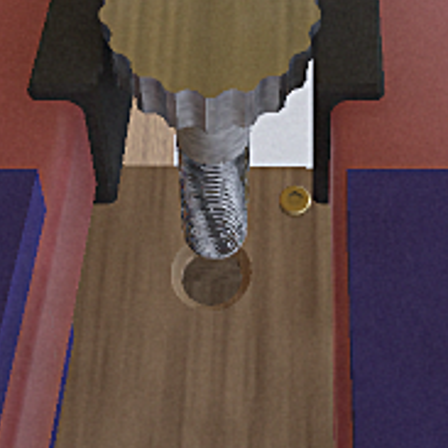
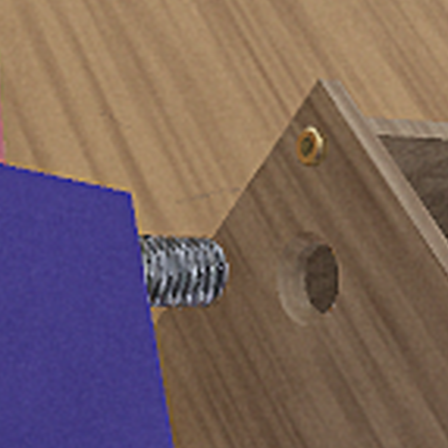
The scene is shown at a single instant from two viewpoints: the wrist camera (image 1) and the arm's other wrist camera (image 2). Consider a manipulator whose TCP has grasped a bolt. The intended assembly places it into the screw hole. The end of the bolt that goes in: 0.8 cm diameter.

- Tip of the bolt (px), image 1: [214, 230]
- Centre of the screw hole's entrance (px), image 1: [211, 272]
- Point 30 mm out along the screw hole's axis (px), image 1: [200, 175]
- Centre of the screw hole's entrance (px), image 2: [307, 278]
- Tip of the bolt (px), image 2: [206, 272]
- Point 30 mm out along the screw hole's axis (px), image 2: [82, 276]
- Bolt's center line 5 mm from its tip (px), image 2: [169, 271]
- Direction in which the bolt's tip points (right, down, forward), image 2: [0.89, 0.03, 0.45]
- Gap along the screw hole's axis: 15 mm
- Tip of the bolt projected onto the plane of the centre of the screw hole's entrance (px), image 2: [312, 273]
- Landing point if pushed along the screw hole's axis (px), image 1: [218, 273]
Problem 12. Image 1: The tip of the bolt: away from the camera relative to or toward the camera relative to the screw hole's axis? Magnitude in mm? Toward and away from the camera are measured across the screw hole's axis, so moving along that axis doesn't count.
0 mm
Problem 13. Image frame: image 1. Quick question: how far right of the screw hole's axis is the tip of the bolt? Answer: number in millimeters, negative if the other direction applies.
1
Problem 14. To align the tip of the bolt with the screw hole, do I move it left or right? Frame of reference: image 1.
Left
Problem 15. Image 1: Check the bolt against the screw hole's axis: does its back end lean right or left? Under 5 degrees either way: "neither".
neither
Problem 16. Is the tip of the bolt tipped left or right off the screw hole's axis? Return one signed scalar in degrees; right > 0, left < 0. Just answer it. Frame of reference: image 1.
-2
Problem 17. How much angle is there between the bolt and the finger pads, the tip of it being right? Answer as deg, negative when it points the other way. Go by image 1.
-3
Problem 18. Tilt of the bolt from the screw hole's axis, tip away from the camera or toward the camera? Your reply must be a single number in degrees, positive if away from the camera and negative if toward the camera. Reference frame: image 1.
1
